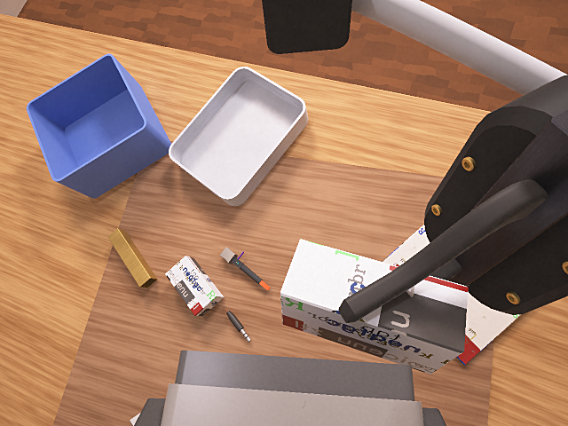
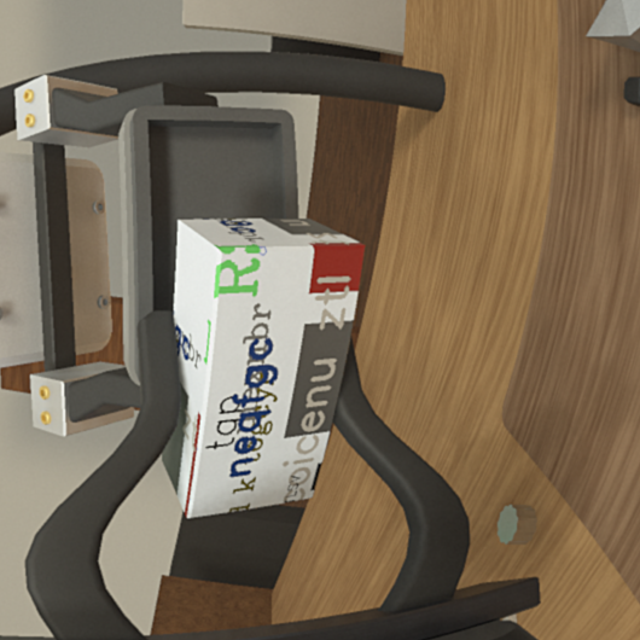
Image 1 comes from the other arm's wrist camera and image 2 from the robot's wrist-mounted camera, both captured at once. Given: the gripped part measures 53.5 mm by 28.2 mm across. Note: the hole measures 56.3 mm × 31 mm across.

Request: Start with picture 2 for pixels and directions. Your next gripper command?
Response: Tilt the gripped part's tail end 11.7° up in the image and 12.5° closer to the camera, pivoting on its leading end. Move the gripped part 19.0 mm up in the image and 7.0 mm closer to the camera. Then guide it straight in.

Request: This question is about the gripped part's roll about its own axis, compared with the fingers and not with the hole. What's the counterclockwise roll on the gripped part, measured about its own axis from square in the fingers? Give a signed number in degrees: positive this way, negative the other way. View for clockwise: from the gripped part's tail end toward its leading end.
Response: -1.0
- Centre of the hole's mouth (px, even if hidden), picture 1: [294, 363]
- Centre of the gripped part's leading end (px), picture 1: [359, 337]
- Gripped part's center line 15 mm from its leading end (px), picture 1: [369, 294]
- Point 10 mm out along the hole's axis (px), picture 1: [296, 330]
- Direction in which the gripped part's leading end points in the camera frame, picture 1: [-0.33, 0.78, -0.54]
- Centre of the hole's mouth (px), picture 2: [221, 247]
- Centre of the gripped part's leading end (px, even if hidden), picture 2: [234, 345]
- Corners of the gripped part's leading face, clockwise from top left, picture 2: [180, 222], [305, 220], [272, 442], [163, 456]
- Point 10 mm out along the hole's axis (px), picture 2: [233, 247]
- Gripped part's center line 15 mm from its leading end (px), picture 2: [263, 378]
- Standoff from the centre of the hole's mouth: 9.3 mm
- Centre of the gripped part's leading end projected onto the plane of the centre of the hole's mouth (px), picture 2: [223, 338]
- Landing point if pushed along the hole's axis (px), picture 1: [360, 368]

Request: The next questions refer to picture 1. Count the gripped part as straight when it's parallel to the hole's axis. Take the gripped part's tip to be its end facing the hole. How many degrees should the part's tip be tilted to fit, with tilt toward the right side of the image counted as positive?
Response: 14.5°

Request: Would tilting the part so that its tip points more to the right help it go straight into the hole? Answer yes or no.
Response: yes
